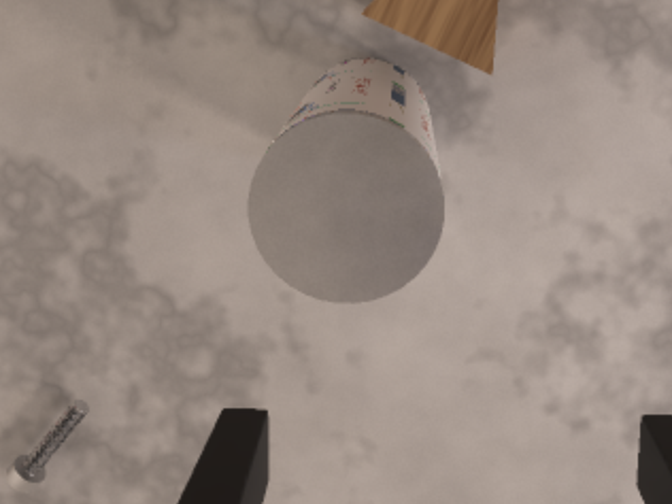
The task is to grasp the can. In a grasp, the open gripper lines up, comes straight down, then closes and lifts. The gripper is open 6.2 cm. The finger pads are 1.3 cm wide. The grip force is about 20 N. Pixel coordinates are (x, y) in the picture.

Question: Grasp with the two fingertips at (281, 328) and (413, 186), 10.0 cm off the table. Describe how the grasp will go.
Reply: A finger hits the can on the way in.
